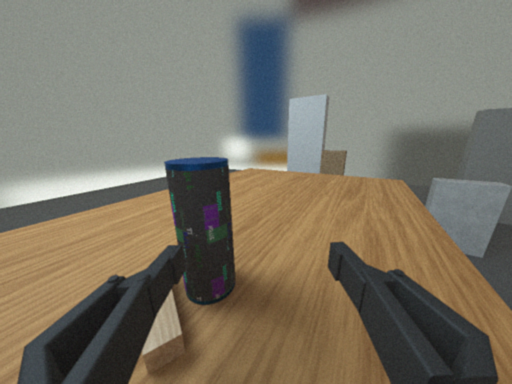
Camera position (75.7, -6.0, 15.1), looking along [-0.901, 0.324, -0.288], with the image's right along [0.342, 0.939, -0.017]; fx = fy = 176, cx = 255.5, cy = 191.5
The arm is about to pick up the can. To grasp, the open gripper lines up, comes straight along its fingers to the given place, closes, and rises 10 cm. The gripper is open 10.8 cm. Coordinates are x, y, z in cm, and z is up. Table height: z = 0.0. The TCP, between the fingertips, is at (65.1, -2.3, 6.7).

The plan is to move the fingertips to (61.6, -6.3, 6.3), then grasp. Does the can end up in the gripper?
No.

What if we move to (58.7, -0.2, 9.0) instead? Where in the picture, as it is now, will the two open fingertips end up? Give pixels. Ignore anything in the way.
(203, 198) and (303, 197)

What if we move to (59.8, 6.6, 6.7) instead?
(265, 213) and (356, 211)

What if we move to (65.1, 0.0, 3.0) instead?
(218, 288) and (345, 285)

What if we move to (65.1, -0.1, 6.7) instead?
(214, 251) and (351, 248)
